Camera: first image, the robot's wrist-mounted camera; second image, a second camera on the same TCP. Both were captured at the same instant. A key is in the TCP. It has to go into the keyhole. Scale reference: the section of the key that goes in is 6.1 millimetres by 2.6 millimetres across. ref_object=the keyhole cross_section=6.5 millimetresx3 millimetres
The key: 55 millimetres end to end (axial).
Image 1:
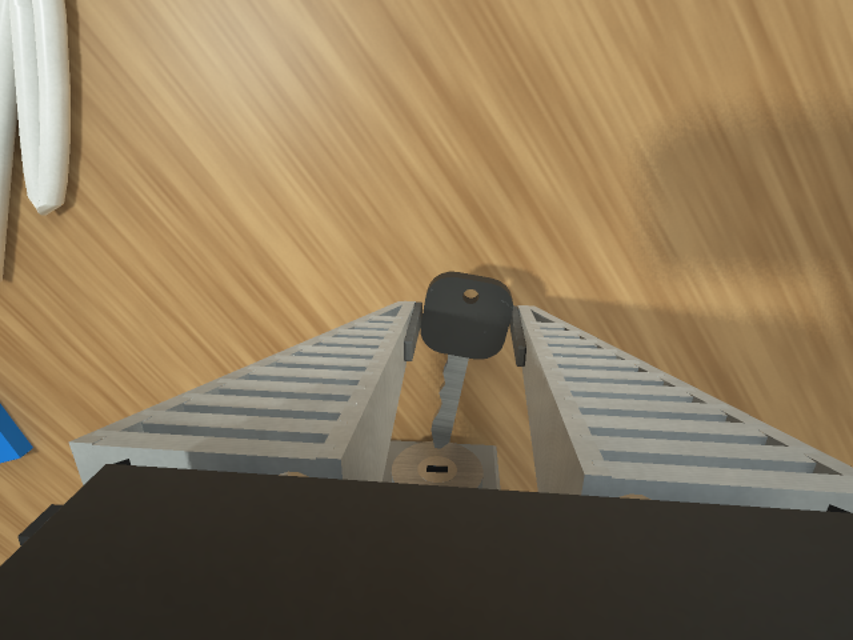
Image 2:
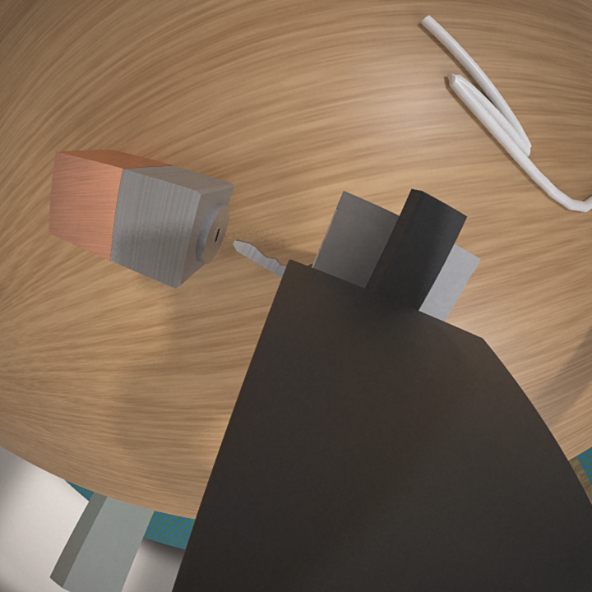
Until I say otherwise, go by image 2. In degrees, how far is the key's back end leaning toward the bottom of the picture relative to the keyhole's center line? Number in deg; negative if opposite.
10
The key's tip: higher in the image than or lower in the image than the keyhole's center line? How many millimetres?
0.0 mm
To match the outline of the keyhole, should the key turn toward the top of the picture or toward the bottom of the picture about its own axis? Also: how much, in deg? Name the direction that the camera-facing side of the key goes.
down, 1 degree
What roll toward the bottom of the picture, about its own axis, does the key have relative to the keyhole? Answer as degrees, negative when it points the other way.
-1
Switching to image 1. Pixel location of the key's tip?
[437, 445]
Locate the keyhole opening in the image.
[437, 469]
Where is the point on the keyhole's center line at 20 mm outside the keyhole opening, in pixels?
[438, 413]
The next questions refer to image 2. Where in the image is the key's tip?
[234, 241]
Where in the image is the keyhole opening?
[217, 235]
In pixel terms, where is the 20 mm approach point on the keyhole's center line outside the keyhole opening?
[257, 250]
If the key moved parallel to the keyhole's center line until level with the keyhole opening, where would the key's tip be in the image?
[217, 235]
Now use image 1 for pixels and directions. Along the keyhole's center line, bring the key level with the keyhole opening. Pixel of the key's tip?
[437, 468]
